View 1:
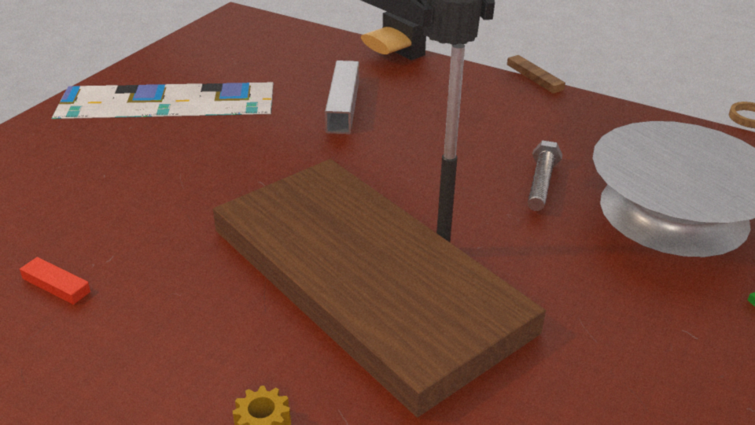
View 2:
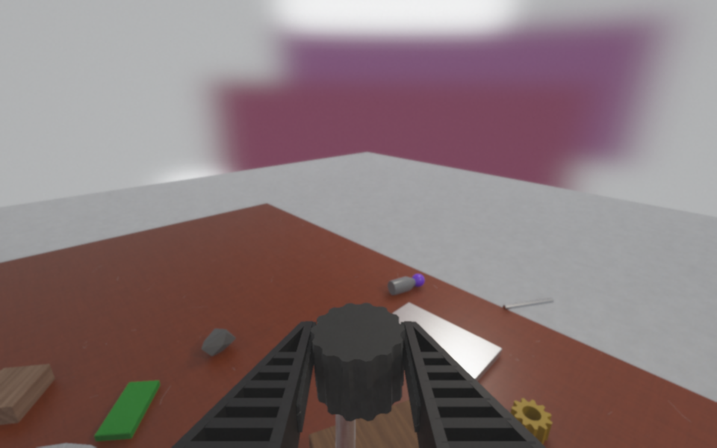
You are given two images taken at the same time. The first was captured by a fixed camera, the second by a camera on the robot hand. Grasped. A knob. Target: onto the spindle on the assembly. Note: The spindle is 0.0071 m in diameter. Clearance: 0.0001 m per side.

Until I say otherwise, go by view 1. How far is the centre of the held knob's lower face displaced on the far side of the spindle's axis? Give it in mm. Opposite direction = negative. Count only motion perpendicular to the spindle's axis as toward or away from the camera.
-0.6

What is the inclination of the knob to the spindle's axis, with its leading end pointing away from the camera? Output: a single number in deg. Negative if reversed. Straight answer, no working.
-0.9

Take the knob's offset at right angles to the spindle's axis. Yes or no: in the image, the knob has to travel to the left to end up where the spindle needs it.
No
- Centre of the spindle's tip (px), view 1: [458, 45]
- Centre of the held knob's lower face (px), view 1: [449, 33]
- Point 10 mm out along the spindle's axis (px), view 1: [459, 28]
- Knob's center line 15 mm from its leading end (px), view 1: [453, 6]
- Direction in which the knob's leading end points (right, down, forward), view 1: [-0.06, 0.81, 0.58]
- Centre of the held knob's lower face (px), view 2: [359, 383]
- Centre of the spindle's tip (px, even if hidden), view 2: [345, 396]
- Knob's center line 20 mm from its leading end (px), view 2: [357, 334]
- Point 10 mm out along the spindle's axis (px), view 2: [345, 373]
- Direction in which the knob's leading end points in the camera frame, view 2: [0.03, 0.93, 0.35]
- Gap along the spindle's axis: 7.0 mm
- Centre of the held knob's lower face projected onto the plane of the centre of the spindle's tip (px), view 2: [359, 399]
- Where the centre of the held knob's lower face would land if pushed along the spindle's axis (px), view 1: [449, 45]
